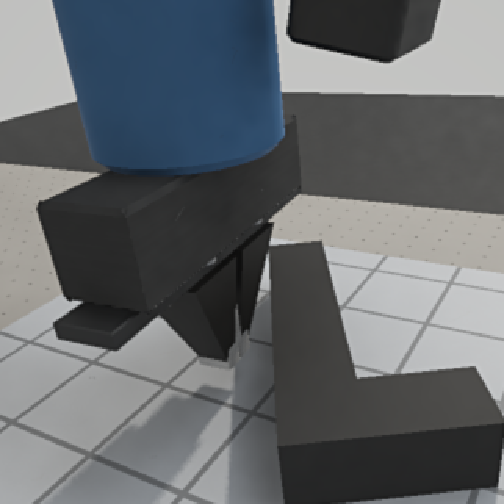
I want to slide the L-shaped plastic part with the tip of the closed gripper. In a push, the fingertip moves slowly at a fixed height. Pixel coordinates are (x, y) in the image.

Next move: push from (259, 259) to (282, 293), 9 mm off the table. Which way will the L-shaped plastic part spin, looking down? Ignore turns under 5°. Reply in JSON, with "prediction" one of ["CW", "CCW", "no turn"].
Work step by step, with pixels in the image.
In the image, it goes mostly down.
The center of mass is at (329, 358). Projected to the push's height, it's at (329, 367).
The push's line passes through the center of mass.
Pushing down, through the center of mass, slides it with almost no turn.
Answer: {"prediction": "no turn"}
